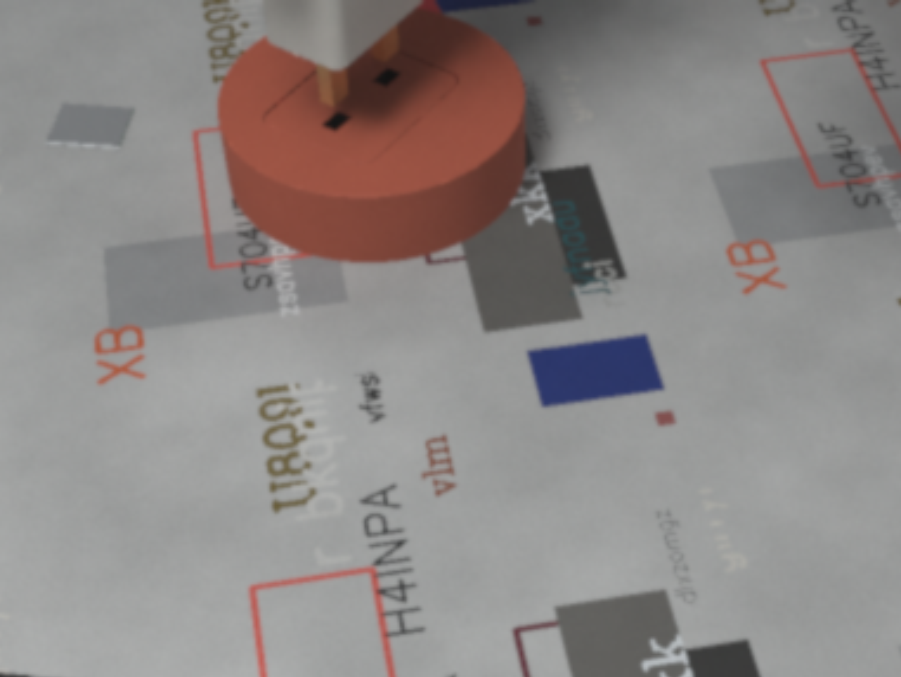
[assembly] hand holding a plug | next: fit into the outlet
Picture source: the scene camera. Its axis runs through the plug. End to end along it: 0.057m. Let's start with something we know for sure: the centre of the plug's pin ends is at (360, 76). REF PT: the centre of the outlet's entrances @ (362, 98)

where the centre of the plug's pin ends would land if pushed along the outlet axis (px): (363, 101)
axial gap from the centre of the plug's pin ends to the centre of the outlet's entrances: 7.8 mm
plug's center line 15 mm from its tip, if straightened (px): (355, 26)
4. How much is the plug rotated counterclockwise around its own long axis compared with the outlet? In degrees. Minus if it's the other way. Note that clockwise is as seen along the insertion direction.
0
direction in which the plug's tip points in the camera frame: [0.00, 0.62, 0.79]
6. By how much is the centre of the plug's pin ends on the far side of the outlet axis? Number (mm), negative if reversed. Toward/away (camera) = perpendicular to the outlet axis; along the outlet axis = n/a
-1.3
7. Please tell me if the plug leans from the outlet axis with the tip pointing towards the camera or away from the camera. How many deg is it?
0 deg
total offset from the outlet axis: 1.3 mm
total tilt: 0 deg
